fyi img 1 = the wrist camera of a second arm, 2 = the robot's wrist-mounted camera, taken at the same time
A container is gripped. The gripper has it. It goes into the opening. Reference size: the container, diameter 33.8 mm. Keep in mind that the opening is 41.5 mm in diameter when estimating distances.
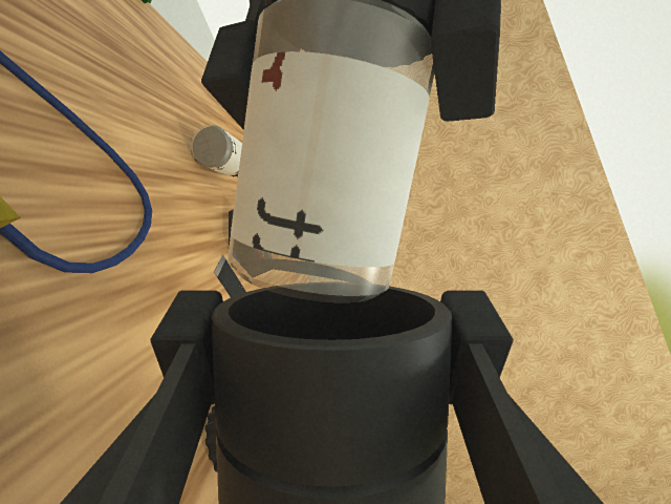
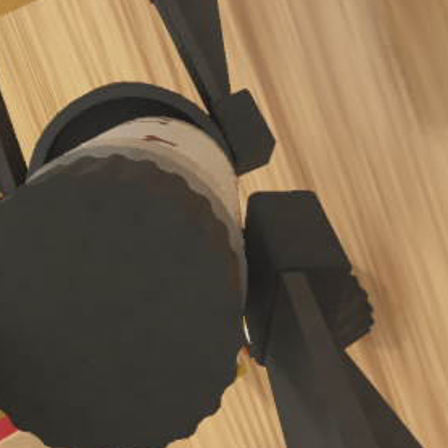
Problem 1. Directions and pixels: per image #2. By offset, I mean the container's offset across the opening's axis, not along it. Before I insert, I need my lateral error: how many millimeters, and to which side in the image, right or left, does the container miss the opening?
5 mm, right
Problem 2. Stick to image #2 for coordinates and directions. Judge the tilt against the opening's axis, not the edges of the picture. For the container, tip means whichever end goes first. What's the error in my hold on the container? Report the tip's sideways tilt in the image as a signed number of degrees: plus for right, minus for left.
11°
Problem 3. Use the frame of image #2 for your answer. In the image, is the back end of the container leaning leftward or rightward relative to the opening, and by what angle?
Leftward, 11°
